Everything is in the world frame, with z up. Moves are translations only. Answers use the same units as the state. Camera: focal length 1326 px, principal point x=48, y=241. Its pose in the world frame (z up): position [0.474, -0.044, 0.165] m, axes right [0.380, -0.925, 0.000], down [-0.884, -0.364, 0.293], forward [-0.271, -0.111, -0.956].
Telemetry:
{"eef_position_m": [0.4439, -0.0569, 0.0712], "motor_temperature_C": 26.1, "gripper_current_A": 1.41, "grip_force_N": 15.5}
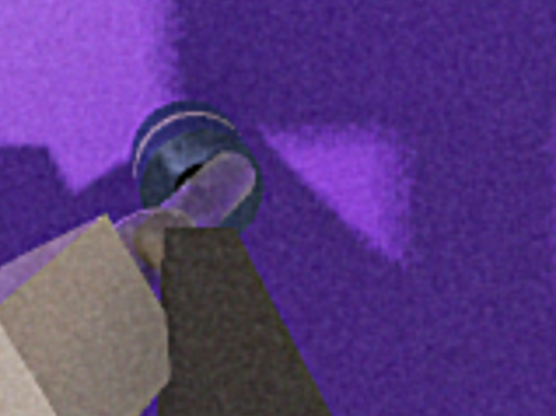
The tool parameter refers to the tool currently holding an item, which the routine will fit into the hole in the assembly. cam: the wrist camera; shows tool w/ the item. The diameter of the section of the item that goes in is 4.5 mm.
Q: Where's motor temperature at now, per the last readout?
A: 26.1 C

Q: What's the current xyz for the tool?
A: [0.4439, -0.0569, 0.0712]

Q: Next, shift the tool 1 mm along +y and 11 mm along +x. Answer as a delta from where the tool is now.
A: [0.0110, 0.0010, 0.0000]

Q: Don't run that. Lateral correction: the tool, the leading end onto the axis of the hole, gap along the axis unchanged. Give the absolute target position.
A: [0.4409, -0.0557, 0.0712]
